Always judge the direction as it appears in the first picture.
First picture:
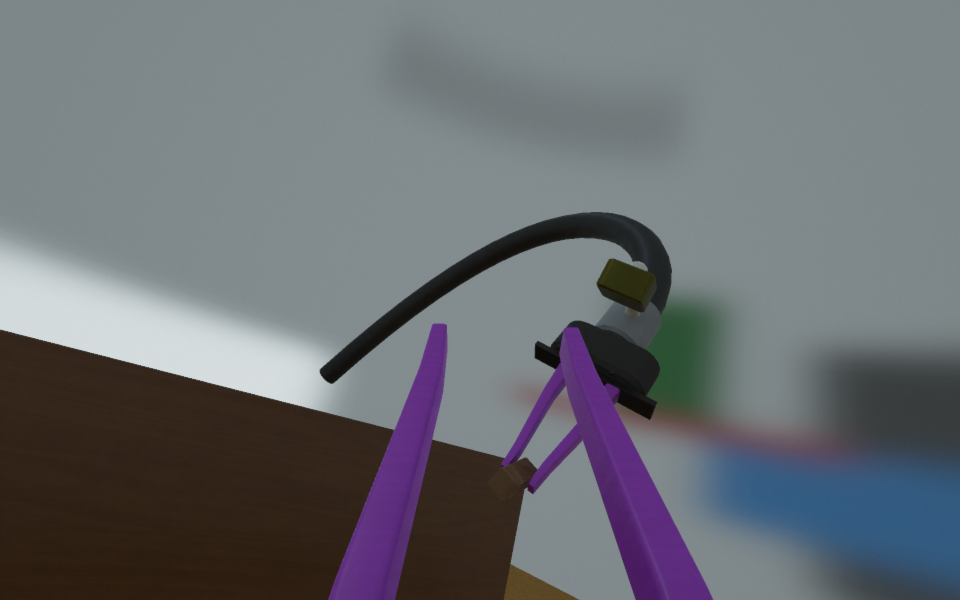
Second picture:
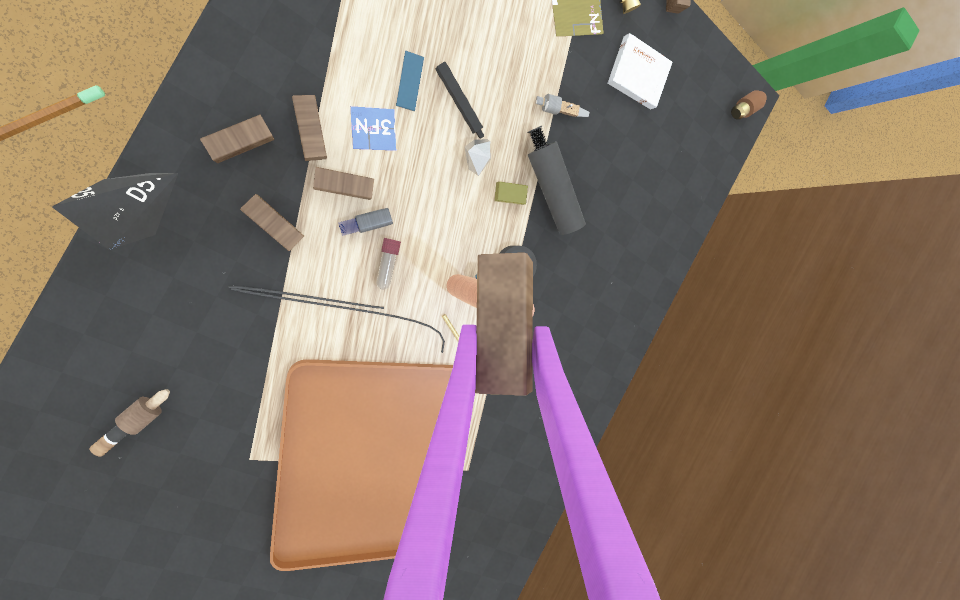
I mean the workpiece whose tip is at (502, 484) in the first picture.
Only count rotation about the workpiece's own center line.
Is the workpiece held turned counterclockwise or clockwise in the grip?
Clockwise
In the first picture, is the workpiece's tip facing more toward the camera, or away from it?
Toward
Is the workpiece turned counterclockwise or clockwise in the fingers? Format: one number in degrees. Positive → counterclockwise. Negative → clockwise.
-15
